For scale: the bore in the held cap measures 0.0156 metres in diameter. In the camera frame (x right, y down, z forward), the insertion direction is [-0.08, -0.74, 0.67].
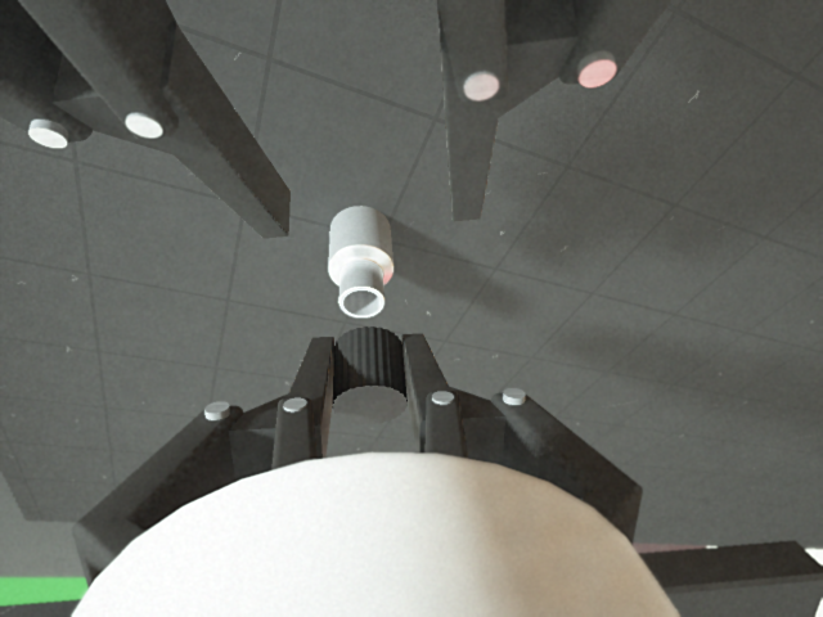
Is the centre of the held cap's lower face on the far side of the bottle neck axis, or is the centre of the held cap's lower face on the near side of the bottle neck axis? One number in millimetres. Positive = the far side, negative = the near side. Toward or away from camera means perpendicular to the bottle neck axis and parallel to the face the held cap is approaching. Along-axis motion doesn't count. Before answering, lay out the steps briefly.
Leading end at (368, 348), bottle neck at (362, 303)
Gap along the axis ≈ 21.2 mm
Pushed straight on, it lands at (367, 296)
Its miss has a component of 7.2 px to the near side
Scale that way ≈ 2.12 px/mm
Offset = 7.2 / 2.12 = 3.4 mm
=> -3.4

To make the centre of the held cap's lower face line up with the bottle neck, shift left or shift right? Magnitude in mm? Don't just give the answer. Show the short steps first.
Leading end at (368, 348), bottle neck at (362, 303)
Gap along the axis ≈ 21.2 mm
Pushed straight on, it lands at (367, 296)
Its miss has a component of 5.2 px right
Scale that way ≈ 3.09 px/mm
Offset = 5.2 / 3.09 = 1.7 mm
=> 1.7 mm left
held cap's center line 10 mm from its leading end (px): (369, 376)
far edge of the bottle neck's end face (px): (362, 318)
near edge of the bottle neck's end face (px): (361, 287)
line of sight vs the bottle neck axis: 47°
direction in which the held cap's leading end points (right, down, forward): [-0.08, -0.74, 0.67]
